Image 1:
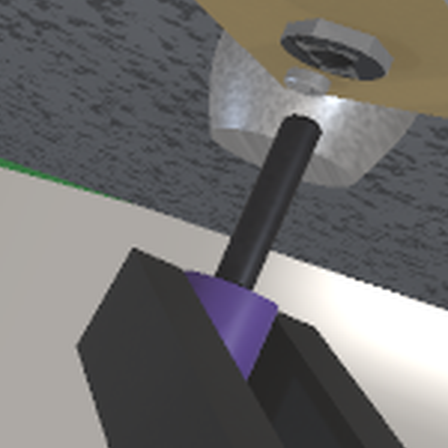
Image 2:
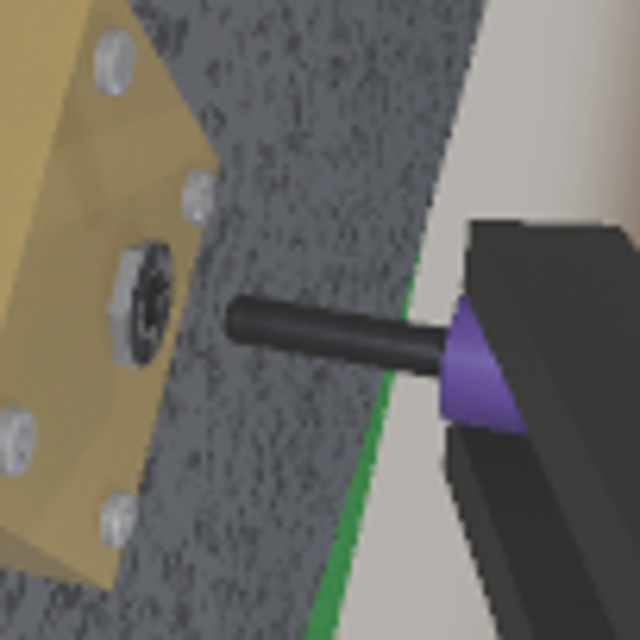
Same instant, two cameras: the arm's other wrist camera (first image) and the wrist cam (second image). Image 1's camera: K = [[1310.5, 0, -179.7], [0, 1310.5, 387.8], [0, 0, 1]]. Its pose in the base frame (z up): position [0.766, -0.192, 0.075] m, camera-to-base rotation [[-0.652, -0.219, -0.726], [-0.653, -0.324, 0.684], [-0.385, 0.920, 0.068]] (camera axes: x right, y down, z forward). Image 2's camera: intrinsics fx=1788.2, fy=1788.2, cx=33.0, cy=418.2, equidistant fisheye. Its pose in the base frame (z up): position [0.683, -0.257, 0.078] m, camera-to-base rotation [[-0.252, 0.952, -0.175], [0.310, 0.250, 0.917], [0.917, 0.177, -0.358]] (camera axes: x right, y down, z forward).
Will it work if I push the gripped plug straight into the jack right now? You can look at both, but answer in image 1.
Yes. It's lined up and straight, so guide it straight in.
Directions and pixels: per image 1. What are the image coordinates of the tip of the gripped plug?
[305, 119]
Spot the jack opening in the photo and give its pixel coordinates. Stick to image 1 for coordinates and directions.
[332, 57]
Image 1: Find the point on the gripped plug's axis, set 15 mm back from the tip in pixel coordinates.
[243, 261]
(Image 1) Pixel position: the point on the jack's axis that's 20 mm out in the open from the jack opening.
[249, 247]
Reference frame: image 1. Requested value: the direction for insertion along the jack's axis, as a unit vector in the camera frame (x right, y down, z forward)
[0.39, -0.92, -0.07]
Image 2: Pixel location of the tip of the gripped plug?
[229, 317]
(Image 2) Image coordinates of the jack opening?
[151, 303]
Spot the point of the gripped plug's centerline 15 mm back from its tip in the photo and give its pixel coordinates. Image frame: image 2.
[415, 348]
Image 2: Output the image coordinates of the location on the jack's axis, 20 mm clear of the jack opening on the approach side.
[396, 345]
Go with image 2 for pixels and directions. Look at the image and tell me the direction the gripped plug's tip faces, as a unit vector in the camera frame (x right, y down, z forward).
[-0.92, -0.18, 0.36]
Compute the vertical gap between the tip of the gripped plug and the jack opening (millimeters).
6.5
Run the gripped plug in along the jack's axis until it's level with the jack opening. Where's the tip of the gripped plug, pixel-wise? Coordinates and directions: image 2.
[151, 304]
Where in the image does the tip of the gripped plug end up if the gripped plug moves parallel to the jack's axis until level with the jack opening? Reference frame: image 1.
[332, 57]
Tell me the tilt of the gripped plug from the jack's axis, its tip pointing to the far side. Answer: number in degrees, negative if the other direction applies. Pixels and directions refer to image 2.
-0.1
